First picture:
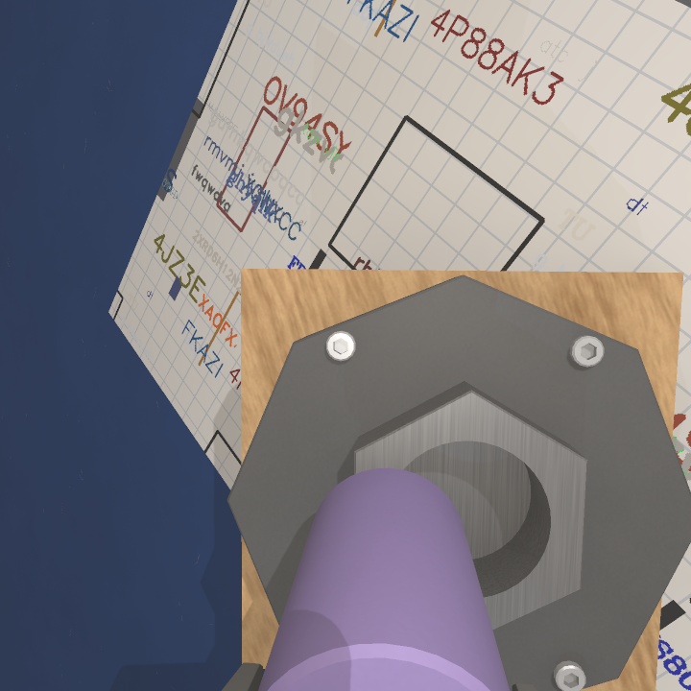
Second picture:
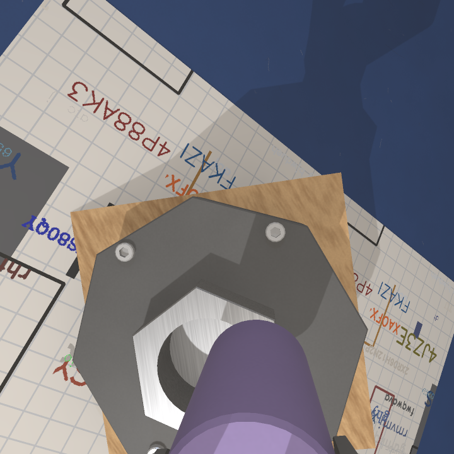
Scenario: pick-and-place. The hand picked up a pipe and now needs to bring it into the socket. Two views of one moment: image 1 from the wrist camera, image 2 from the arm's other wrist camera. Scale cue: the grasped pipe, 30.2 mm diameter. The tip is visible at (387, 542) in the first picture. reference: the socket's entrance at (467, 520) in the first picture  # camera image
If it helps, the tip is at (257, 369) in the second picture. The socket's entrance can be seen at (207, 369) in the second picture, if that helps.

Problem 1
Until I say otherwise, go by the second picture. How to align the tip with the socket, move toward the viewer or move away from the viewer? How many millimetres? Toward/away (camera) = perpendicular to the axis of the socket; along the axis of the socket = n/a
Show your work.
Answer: The second picture: tip at (257, 369), socket at (207, 369)
The first picture: tip at (387, 542), socket at (467, 520)
Let g be the gap along the axis, d the offset away from the second picture's camera, and s the offset to the right in the second picture
s ≈ 15.0 mm
In the second picture it looks -4.4 mm out along the axis: 0.43 g + 0.89 d - 0.12 s = -4.4
In the first picture it looks -0.1 mm out along the axis: 0.39 g - 0.74 d - 0.55 s = -0.1
Solving: g = 8.0 mm, d = -6.8 mm
Final answer: away, 6.8 mm
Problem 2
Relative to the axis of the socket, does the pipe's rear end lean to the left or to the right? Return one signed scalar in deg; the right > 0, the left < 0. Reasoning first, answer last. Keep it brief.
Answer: Tip at (257, 369)
30 mm back along its center line: (254, 426)
If it were straight, that would be at (255, 430)
The difference has a component of 2.1 px to the left
At about 4.63 px/mm, that's 2.1 / 4.63 = 0.5 mm
Its rear end leans asin(0.5 / 30) = 1° that way, so its tip points to the right
Final answer: -1
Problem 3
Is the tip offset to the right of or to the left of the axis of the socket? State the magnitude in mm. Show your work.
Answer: Tip at (257, 369), socket at (207, 369)
Gap along the axis ≈ 8.0 mm
Pushed straight in, it lands at (257, 358)
Its miss has a component of 46.7 px to the right
Scale that way ≈ 3.1 px/mm
Offset = 46.7 / 3.1 = 15.1 mm
Final answer: right, 15.1 mm
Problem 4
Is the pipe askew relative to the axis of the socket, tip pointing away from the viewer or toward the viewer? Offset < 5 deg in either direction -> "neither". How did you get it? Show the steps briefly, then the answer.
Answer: Tip at (257, 369)
30 mm back along its center line: (254, 426)
If it were straight, that would be at (255, 430)
The difference has a component of 3.8 px toward the viewer
At about 4.39 px/mm, that's 3.8 / 4.39 = 0.9 mm
Its rear end leans asin(0.9 / 30) = 2° that way, so its tip points away from the viewer
Final answer: neither
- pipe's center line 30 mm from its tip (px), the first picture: (385, 640)
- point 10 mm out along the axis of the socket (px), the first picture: (473, 541)
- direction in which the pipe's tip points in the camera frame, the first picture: [0.08, -0.12, 0.99]
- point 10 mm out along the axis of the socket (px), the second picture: (203, 384)
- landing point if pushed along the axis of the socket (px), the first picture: (387, 525)
